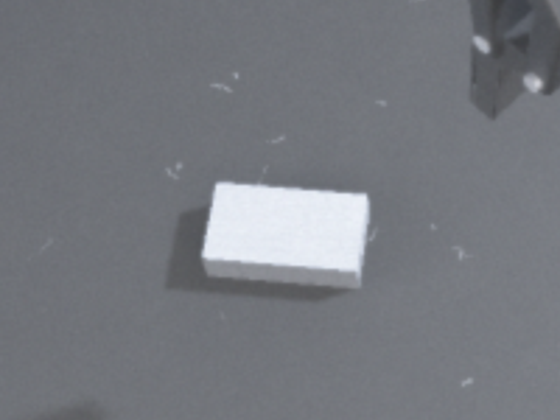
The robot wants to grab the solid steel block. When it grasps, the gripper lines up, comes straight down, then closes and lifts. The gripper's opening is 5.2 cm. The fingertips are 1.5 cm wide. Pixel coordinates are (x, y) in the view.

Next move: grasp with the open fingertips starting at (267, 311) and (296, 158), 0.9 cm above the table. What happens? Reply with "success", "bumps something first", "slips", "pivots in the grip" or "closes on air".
success
